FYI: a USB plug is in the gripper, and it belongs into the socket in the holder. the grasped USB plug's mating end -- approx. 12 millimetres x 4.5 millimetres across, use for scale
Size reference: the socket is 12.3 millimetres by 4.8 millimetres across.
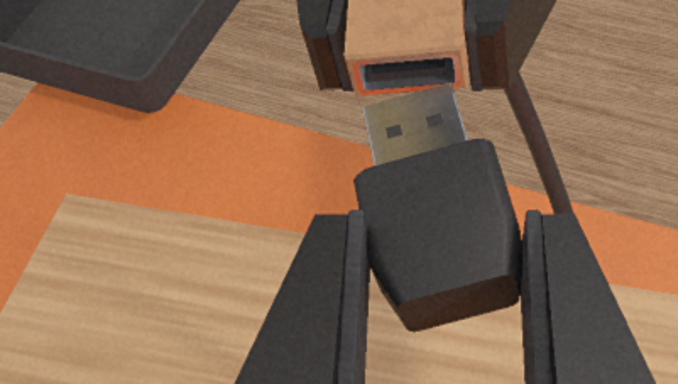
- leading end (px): (409, 104)
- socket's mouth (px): (407, 74)
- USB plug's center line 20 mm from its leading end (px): (440, 226)
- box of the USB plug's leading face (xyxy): [361, 80, 456, 127]
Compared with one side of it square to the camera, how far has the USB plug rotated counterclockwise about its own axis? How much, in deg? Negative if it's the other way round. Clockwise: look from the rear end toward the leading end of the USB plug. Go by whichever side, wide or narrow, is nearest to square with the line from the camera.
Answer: 1.7
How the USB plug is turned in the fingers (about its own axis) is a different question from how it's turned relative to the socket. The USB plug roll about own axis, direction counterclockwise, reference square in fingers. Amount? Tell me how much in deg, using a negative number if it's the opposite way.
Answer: 9.6
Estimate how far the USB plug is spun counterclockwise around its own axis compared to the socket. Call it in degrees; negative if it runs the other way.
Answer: 3.3
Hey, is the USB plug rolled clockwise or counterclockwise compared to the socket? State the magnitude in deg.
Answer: 3.3° counterclockwise
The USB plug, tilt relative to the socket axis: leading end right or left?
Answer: left
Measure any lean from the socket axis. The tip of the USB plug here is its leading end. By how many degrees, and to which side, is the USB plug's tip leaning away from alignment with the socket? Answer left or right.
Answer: 11.3 degrees, left
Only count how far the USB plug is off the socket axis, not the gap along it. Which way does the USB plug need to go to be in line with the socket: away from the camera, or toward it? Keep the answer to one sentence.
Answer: It needs to go toward the camera.
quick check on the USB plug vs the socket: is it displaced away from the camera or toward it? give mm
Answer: away from the camera, 3 mm
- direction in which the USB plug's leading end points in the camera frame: [-0.19, -0.78, 0.60]
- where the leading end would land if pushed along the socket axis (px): (409, 87)
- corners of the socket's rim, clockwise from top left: (357, 65), (452, 56), (456, 82), (364, 90)
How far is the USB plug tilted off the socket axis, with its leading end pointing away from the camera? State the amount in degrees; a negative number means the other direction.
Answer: 0.7
